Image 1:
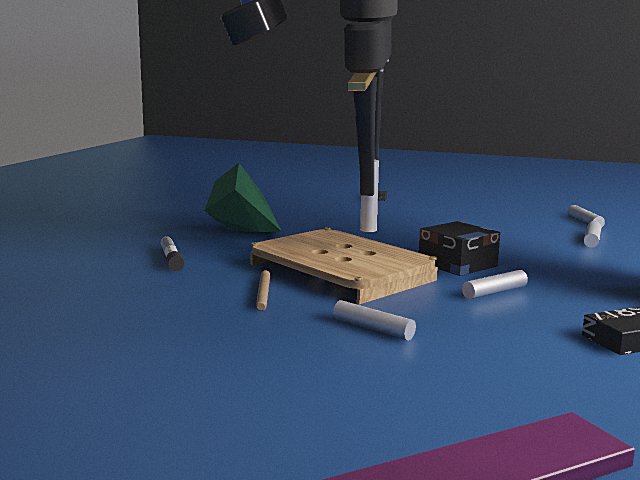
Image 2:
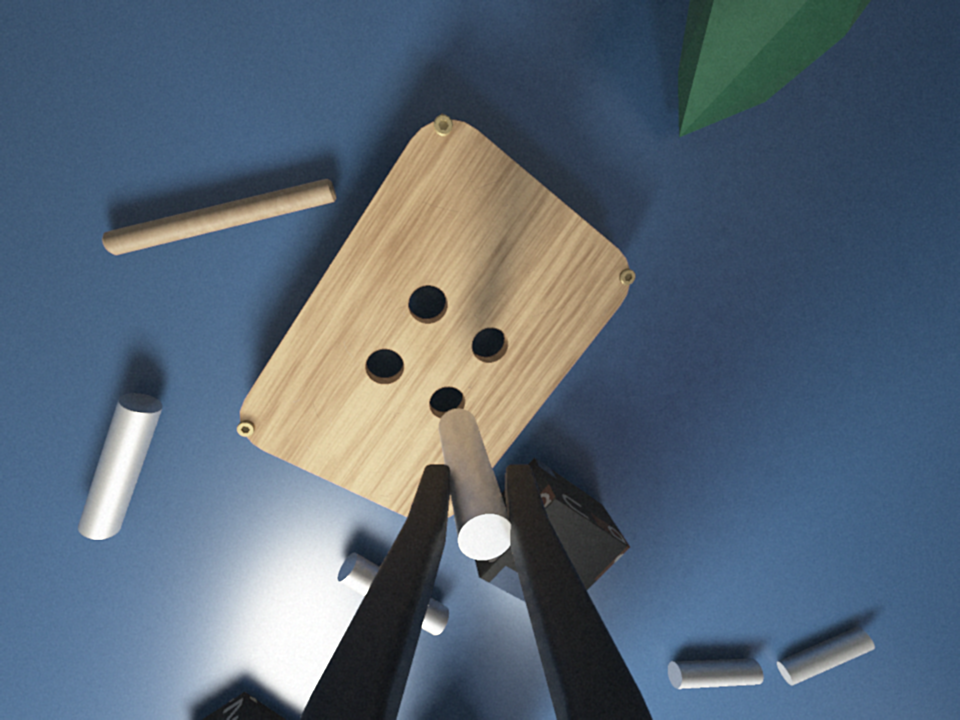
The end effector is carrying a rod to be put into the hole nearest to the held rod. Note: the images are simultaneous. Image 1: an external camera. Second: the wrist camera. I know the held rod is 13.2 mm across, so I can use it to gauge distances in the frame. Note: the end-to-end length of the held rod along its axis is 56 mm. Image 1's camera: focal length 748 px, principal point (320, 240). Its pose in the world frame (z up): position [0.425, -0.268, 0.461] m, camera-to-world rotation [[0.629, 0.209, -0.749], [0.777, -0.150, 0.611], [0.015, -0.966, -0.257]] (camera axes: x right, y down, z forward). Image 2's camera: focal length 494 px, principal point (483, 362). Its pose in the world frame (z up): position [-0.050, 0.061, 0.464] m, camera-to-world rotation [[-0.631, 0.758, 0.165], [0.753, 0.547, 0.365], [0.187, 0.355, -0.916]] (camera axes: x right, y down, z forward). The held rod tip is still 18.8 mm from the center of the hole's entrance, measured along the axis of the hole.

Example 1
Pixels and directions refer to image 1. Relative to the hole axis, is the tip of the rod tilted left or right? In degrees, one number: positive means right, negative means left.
0
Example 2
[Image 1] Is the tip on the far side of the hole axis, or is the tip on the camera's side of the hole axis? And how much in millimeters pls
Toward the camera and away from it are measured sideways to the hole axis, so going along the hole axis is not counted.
1 mm to the far side
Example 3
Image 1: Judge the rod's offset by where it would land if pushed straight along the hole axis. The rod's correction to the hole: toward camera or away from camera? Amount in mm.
Toward camera, 1 mm.
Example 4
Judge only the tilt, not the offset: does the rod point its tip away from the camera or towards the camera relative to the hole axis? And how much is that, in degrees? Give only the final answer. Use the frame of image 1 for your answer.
1° away
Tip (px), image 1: (368, 229)
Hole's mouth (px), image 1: (367, 253)
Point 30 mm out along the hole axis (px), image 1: (368, 216)
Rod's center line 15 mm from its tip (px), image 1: (368, 211)
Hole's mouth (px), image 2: (447, 403)
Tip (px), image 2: (457, 426)
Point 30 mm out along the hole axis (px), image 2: (458, 443)
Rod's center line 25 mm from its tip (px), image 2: (467, 466)
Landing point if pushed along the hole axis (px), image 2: (450, 402)
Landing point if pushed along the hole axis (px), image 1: (367, 252)
